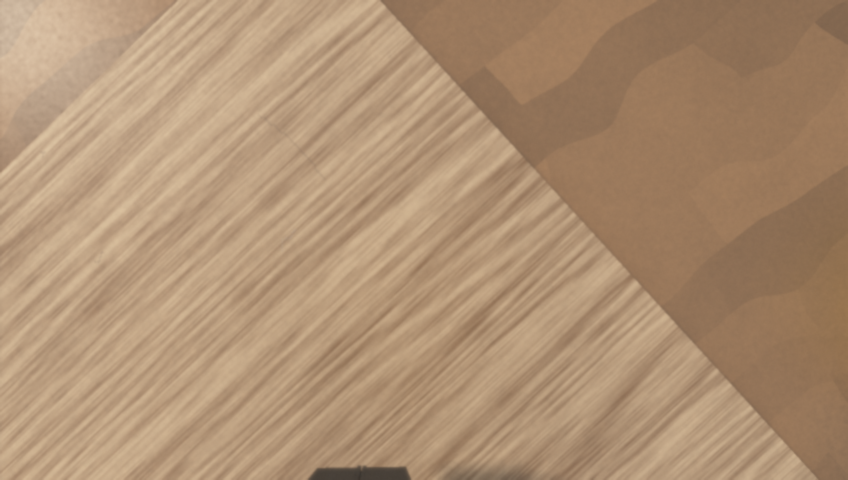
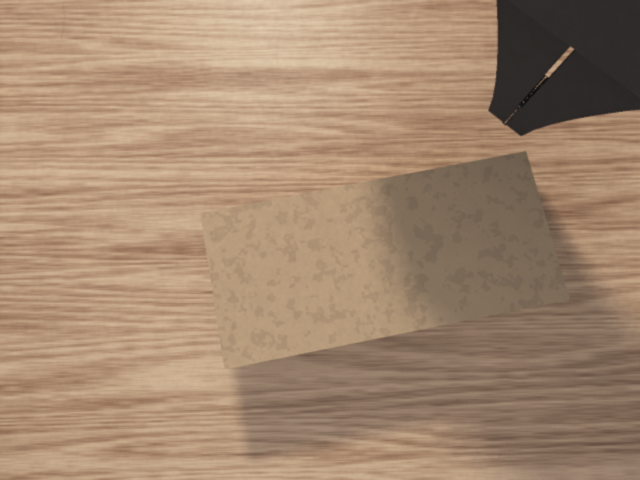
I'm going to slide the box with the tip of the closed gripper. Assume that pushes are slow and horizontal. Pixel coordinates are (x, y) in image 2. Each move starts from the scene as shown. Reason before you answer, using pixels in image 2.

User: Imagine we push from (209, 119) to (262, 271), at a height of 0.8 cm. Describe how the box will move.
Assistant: Center of mass: (376, 261)
Looking along the push, its line passes 4.3 cm right of the center of mass.
Pushing on the right turns it counterclockwise.
Answer: It slides, and turns counterclockwise by about 25° (seen from above).

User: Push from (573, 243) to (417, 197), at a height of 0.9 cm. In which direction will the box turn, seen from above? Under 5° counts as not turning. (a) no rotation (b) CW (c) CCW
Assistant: Center of mass: (376, 261)
Looking along the push, its line passes 3.1 cm right of the center of mass.
Pushing on the right turns it counterclockwise.
Answer: c

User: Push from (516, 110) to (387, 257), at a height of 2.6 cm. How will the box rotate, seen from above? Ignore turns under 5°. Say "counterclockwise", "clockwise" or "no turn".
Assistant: Center of mass: (376, 261)
Looking along the push, its line passes 0.2 cm left of the center of mass.
The fingertip meets that side 53° from head-on, so it slides along it, and the force ends up left of the center of mass.
That turns it clockwise.
Answer: clockwise

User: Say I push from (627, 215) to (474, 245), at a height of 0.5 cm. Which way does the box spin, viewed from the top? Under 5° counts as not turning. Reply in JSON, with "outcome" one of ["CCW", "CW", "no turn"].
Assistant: Center of mass: (376, 261)
The line of the push goes through the center of mass.
That leaves almost no lever to turn it.
Answer: {"outcome": "no turn"}

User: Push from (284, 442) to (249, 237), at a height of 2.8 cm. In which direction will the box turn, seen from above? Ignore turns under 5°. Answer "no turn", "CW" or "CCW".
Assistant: Center of mass: (376, 261)
Looking along the push, its line passes 4.4 cm left of the center of mass.
Pushing on the left turns it clockwise.
Answer: CW

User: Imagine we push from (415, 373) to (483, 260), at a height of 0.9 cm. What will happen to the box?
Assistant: Center of mass: (376, 261)
Looking along the push, its line passes 3.5 cm right of the center of mass.
Pushing on the right turns it counterclockwise.
Answer: It slides, and turns counterclockwise by about 25° (seen from above).

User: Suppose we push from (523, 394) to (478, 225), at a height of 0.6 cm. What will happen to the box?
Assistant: Center of mass: (376, 261)
Looking along the push, its line passes 4.6 cm right of the center of mass.
Pushing on the right turns it counterclockwise.
Answer: It slides, and turns counterclockwise by about 35° (seen from above).

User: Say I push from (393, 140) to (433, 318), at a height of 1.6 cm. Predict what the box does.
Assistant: Center of mass: (376, 261)
Looking along the push, its line passes 1.7 cm left of the center of mass.
Pushing on the left turns it clockwise.
Answer: It slides, and turns clockwise by about 50° (seen from above).
